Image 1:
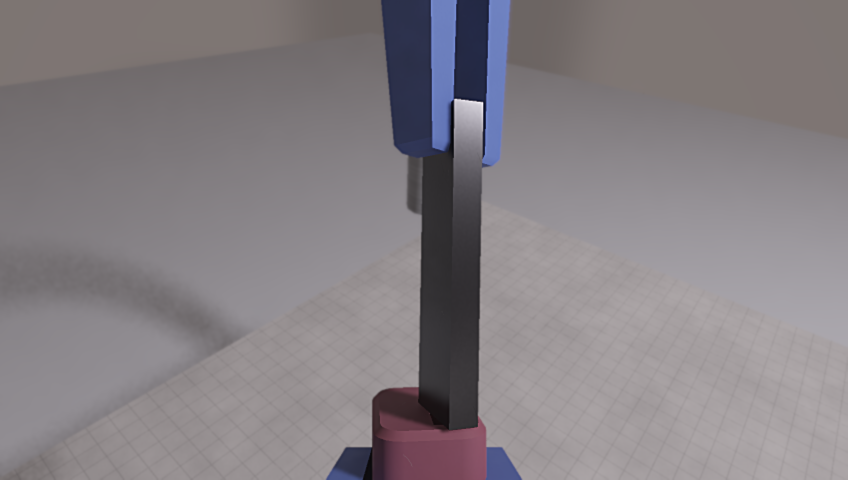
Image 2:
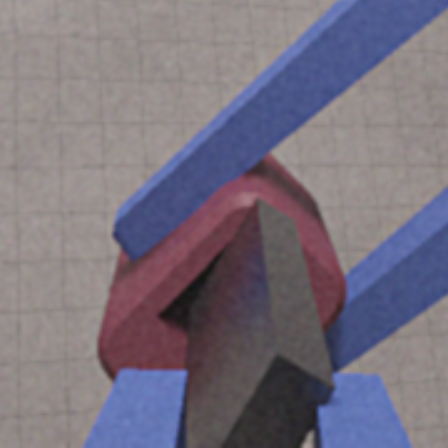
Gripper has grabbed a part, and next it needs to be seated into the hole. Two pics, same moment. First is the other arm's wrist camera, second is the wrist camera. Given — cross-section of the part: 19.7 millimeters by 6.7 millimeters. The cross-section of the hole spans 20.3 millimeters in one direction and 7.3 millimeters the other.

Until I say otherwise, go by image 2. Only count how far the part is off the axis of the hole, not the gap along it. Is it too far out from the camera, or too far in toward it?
Too far in toward the camera, 2.8 mm.

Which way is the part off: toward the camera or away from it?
Toward the camera, 2.8 mm.

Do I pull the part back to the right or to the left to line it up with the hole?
left

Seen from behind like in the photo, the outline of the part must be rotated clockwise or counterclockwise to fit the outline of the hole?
clockwise

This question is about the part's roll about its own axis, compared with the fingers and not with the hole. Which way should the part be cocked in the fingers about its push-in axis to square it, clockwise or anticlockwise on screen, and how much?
anticlockwise, 30°
